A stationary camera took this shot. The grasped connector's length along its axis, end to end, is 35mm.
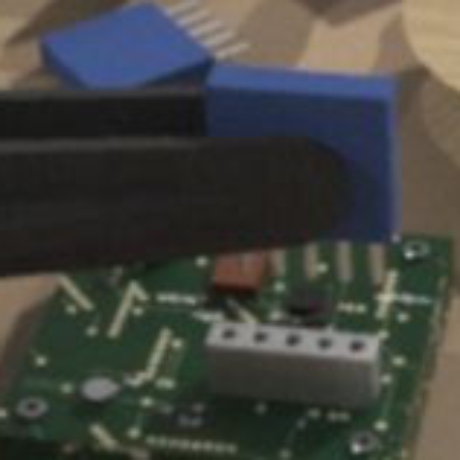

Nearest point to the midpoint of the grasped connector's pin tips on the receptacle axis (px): [287, 274]
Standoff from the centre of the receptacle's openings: 13 mm
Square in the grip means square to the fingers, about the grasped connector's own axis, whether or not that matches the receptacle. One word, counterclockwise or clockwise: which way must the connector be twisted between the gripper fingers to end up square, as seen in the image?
counterclockwise
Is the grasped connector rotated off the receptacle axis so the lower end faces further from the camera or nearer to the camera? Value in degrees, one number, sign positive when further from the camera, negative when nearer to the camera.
0
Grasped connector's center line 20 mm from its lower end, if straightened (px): [304, 166]
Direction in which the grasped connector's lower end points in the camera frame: [0.02, 0.77, 0.64]
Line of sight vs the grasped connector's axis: 52 deg
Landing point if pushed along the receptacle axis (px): [315, 339]
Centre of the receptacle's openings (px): [291, 339]
